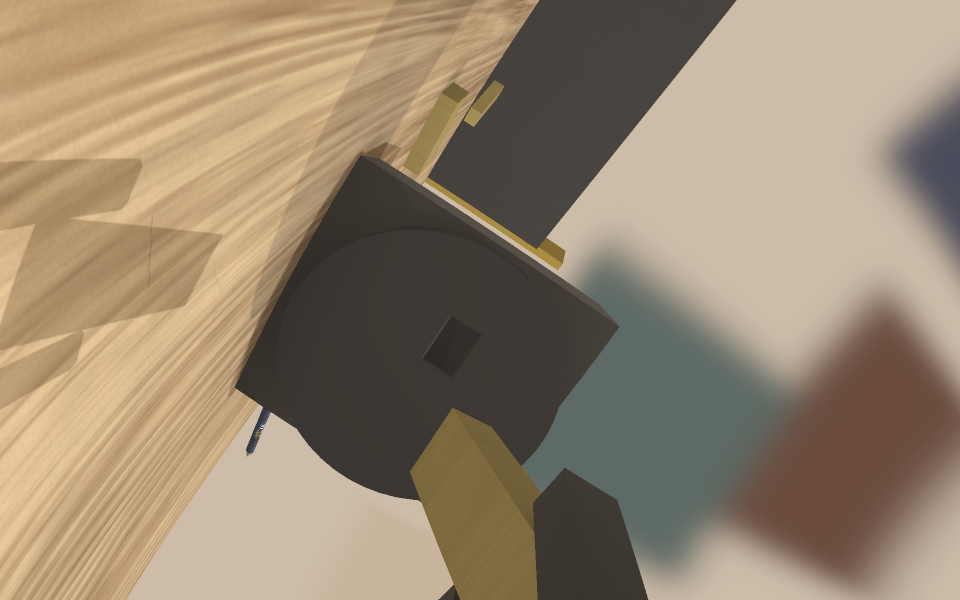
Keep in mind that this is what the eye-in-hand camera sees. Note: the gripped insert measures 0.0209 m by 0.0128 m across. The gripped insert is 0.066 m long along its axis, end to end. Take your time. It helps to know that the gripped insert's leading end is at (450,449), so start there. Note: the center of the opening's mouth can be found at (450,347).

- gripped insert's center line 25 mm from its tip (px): (480,503)
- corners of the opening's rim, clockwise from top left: (450,317), (479,335), (451,376), (422,359)
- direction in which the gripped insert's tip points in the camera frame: [-0.31, -0.23, 0.92]
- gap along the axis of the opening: 93.2 mm
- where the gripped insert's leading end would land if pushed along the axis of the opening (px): (463,340)
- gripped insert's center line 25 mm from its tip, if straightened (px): (444,506)
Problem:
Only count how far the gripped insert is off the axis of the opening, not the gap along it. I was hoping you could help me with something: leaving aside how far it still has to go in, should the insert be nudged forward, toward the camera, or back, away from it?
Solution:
back
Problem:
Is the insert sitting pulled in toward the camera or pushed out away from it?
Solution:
Pulled in toward the camera, 4.3 mm.
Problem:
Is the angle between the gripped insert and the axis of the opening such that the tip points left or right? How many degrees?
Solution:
18° left
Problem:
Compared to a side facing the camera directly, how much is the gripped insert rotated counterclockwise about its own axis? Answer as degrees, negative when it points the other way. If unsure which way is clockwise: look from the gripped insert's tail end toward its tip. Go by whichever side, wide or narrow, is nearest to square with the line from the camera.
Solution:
32
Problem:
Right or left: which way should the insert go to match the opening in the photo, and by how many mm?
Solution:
Left, 5.0 mm
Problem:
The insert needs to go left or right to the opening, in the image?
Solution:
Left
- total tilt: 18°
